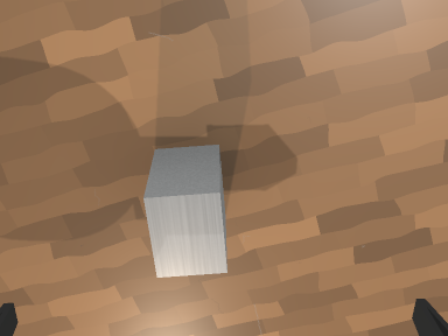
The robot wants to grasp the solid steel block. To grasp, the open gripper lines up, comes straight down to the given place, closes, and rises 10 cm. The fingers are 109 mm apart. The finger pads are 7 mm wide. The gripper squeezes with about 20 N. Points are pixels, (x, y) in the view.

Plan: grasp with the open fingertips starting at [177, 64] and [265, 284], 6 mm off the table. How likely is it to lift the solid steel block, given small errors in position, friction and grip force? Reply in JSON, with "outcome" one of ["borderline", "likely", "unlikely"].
{"outcome": "borderline"}
